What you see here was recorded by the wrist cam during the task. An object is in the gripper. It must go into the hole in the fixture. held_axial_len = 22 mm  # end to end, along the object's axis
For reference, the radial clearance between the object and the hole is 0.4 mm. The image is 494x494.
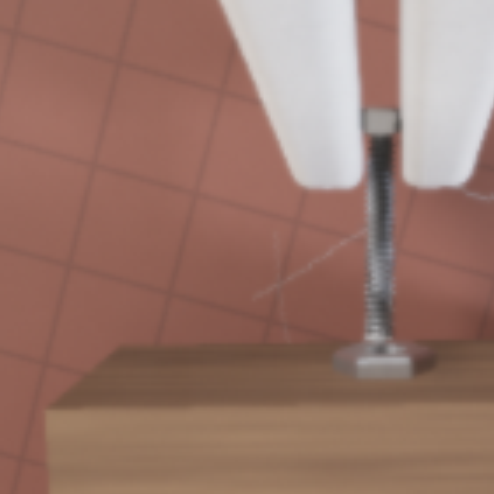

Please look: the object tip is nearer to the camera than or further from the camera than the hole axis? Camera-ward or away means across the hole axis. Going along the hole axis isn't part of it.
Further
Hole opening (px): (384,349)
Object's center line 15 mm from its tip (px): (380,184)
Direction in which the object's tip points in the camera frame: [-0.01, 0.98, 0.20]
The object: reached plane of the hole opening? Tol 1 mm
Yes
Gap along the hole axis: 0 mm
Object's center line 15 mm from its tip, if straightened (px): (376,183)
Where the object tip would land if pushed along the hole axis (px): (379,340)
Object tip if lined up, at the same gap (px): (384,347)
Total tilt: 3°
